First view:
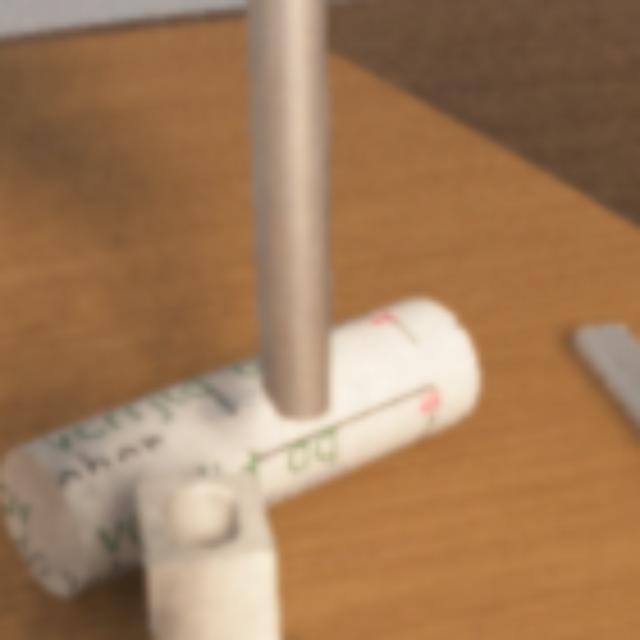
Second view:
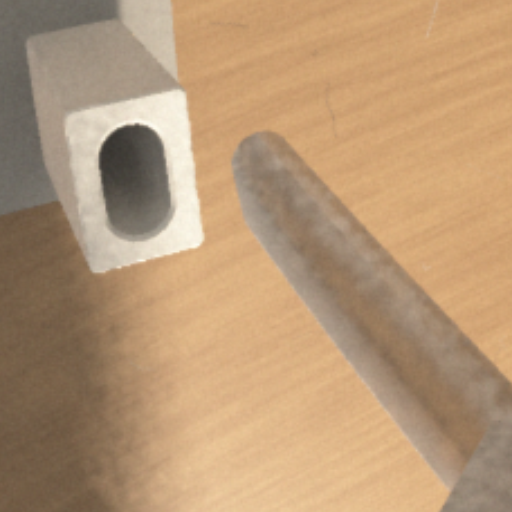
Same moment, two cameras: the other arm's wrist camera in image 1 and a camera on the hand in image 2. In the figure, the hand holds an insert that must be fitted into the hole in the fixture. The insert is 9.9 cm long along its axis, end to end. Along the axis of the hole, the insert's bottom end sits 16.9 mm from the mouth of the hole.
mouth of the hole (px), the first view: [203, 515]
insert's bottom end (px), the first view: [295, 395]
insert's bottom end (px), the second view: [266, 183]
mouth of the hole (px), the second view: [136, 182]
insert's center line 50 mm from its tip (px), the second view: [442, 395]
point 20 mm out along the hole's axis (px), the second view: [171, 236]
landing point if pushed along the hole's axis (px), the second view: [228, 143]
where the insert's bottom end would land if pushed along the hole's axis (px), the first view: [299, 497]
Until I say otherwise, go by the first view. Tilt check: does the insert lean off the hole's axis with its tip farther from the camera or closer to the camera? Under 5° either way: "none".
none
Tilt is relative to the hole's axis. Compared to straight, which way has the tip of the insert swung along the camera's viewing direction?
Away from the camera
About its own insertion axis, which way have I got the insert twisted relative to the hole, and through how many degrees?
Counterclockwise, through 8 degrees.
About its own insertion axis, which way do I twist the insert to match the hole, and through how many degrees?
Clockwise, through 8 degrees.
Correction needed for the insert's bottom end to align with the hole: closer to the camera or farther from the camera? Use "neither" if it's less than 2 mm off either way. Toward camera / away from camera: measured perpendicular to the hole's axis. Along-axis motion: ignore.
closer
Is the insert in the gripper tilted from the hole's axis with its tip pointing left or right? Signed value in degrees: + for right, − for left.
0
